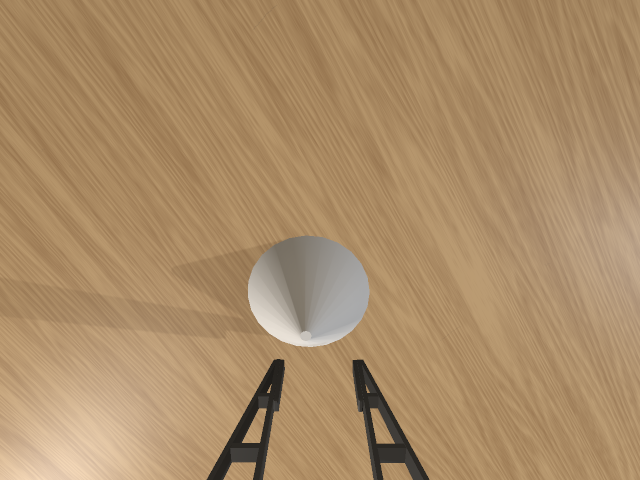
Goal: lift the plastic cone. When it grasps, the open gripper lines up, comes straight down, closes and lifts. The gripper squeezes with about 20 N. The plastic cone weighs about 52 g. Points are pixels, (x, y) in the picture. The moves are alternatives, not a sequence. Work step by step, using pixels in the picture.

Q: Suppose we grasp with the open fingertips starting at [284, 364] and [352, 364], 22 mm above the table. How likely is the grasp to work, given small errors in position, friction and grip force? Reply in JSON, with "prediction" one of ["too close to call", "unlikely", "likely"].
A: Way in: clear.
Between the pads: nothing. They close 9 mm to the side of it.
Answer: {"prediction": "unlikely"}

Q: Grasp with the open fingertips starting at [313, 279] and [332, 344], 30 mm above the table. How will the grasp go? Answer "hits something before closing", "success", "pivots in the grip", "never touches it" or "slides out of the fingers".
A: Way in: clear.
The fingers overlap it by 9 mm from their tips.
They meet a corner or a slope.
That's too steep for friction to hold.
Answer: slides out of the fingers
